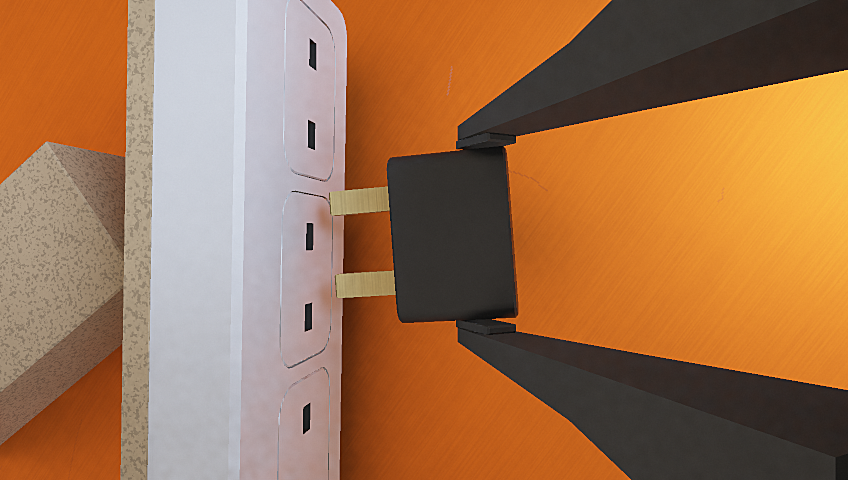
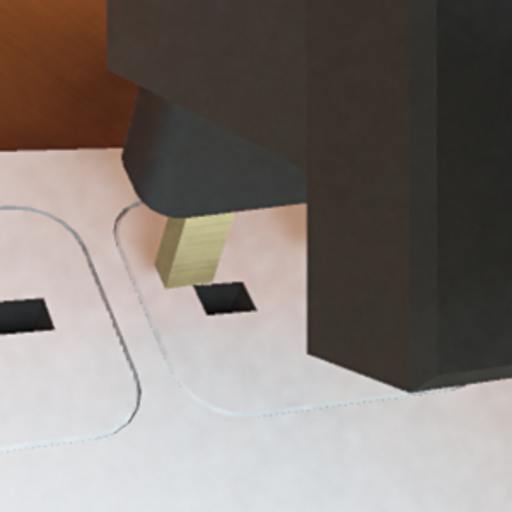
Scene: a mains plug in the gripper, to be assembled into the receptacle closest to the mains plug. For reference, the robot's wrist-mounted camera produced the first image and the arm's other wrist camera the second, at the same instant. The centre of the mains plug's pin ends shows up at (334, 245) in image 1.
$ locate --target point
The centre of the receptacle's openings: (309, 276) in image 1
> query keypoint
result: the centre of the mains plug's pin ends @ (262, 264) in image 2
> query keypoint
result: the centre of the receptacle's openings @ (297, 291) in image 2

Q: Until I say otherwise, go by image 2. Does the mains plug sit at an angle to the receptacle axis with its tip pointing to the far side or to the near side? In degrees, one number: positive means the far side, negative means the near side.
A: 3

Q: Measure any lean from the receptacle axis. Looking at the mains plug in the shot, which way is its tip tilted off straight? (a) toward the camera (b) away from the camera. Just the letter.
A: b

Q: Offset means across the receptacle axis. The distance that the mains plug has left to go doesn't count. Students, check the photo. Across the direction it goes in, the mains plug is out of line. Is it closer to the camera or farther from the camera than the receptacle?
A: Closer

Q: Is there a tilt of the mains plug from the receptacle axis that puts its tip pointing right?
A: yes
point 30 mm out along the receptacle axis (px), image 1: (416, 280)
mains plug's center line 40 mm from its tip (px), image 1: (482, 233)
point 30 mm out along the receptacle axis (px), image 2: (382, 123)
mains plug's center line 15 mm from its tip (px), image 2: (292, 179)
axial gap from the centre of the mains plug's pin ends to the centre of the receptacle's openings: 7.6 mm
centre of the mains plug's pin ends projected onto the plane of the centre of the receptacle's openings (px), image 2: (243, 305)
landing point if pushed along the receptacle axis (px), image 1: (307, 244)
